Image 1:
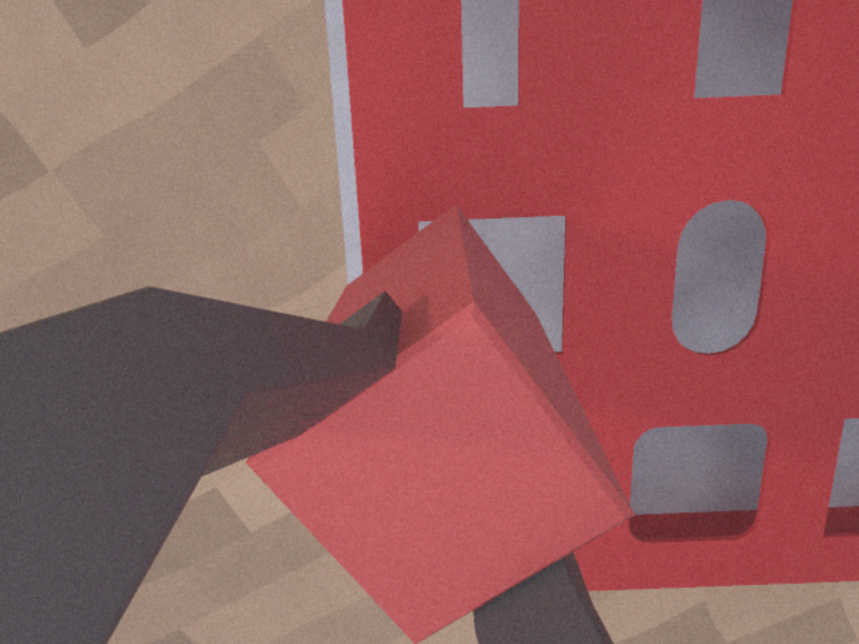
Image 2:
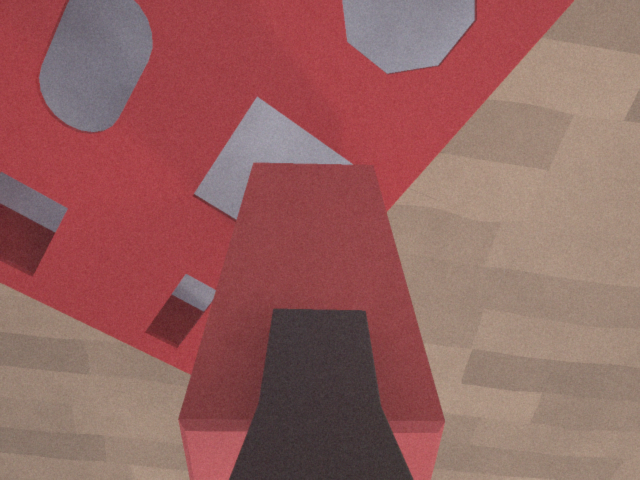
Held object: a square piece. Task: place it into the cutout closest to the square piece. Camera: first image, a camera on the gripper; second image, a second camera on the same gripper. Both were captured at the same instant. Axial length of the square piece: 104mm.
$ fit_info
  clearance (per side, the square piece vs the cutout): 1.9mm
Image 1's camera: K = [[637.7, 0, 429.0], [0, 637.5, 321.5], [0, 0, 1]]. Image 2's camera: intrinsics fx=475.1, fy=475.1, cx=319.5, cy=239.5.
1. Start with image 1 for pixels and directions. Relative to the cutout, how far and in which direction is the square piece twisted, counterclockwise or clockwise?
It's twisted 34.6° counterclockwise.

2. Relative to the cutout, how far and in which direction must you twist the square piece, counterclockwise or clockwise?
Twist it 34.6° clockwise.

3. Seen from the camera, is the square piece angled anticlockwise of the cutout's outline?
Yes

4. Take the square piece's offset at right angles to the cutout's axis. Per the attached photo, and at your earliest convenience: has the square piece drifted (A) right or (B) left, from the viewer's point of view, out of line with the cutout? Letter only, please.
B

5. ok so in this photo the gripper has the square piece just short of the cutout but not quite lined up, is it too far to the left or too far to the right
too far to the left

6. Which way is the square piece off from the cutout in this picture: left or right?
left
